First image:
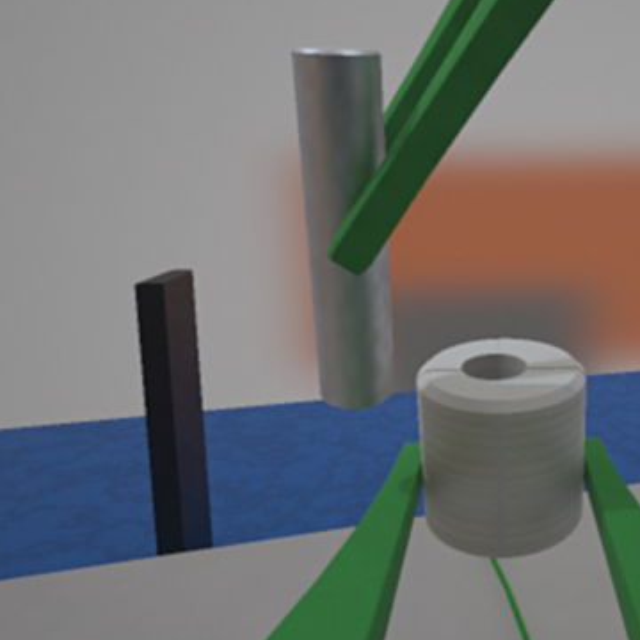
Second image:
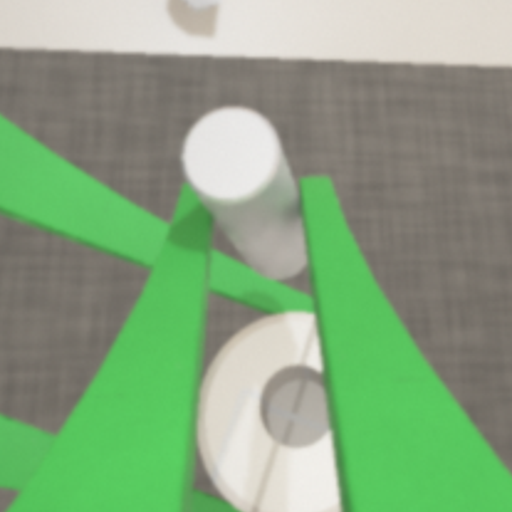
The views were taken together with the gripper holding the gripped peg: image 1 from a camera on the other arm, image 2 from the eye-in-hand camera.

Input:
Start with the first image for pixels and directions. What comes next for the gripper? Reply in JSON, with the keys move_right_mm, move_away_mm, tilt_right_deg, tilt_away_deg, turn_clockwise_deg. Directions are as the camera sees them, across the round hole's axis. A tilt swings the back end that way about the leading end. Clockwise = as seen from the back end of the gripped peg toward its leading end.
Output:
{"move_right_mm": 24.9, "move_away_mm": 9.1, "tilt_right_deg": -2, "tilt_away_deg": 3, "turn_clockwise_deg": 0}
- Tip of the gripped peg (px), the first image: [357, 392]
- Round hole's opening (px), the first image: [494, 366]
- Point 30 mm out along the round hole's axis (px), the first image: [491, 212]
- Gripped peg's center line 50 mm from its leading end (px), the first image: [339, 93]
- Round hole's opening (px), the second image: [297, 405]
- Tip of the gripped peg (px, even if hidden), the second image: [278, 243]
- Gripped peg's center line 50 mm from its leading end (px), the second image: [236, 166]
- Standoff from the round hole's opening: 0.7 mm
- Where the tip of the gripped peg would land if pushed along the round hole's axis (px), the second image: [278, 244]
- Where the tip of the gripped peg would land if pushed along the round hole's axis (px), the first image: [358, 396]
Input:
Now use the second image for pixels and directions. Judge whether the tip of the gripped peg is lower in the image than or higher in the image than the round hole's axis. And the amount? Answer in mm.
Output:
Higher, 26.3 mm
